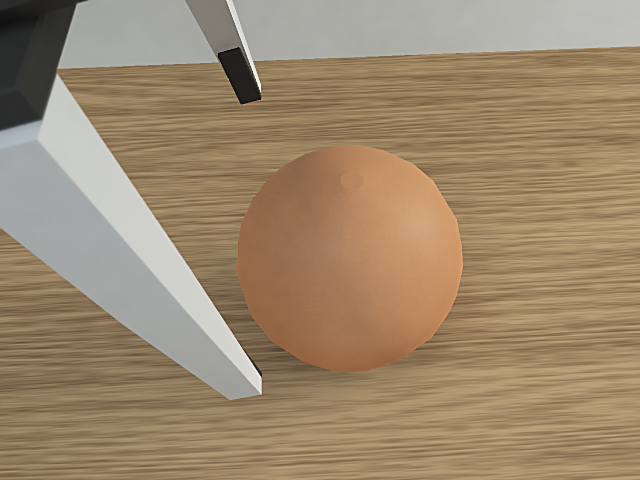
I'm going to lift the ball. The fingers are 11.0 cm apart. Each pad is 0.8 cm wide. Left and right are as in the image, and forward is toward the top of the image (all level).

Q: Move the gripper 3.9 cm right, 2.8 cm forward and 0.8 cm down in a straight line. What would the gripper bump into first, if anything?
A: The ball
